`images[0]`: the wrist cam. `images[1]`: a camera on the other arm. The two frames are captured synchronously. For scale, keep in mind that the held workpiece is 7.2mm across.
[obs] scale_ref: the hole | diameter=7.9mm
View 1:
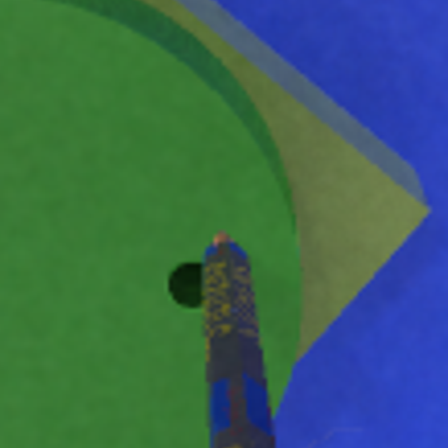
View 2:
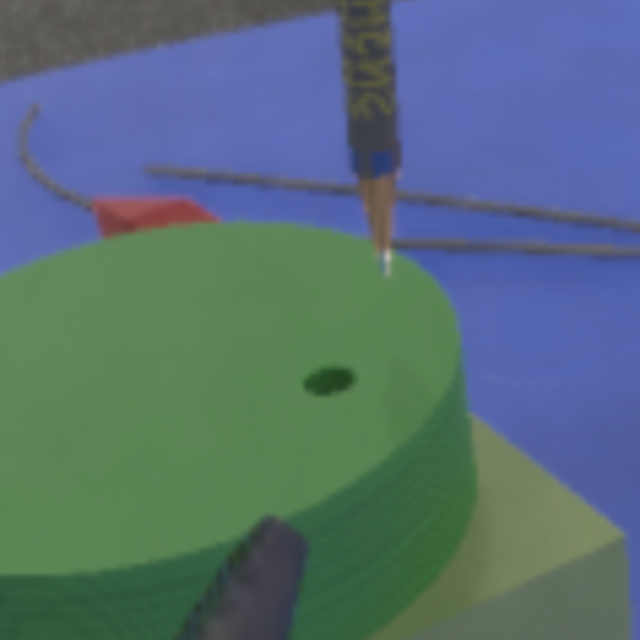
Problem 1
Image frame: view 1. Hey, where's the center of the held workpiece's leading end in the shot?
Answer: [221, 231]
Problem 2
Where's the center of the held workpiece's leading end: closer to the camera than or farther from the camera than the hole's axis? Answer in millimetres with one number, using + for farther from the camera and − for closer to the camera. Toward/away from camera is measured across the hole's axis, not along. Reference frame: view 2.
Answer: +9.0
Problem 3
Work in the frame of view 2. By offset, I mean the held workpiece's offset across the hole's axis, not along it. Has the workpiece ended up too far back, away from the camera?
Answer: Yes
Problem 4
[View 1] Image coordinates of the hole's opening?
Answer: [192, 286]
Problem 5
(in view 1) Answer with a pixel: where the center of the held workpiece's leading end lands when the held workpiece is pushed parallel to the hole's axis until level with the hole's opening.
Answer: [222, 211]
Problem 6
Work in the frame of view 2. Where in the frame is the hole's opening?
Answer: [329, 378]
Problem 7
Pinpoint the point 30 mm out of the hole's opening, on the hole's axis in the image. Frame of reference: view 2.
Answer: [298, 193]
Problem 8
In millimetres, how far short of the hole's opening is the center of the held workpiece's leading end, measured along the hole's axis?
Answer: 10.3 mm
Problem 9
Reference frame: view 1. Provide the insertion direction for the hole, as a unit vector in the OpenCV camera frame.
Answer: [0.00, -0.49, 0.87]
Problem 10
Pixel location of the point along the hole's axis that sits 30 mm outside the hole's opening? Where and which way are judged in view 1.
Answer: [186, 356]
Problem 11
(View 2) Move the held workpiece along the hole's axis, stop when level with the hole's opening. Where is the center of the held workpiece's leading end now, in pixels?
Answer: [393, 336]
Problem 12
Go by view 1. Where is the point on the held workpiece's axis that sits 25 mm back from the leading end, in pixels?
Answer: [226, 279]
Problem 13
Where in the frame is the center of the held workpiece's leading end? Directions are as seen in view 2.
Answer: [384, 276]
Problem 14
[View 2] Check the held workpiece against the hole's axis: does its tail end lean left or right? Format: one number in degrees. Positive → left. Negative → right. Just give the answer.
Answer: -3
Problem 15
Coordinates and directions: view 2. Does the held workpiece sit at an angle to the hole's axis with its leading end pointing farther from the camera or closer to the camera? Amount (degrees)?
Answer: 1° closer
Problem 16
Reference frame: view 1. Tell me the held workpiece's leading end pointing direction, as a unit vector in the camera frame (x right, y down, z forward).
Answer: [-0.04, -0.45, 0.89]
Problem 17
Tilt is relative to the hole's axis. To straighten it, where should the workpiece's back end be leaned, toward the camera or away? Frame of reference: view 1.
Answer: It should be leaned away from the camera.
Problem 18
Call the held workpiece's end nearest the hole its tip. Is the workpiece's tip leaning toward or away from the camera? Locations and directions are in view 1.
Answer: It's leaning away from the camera.
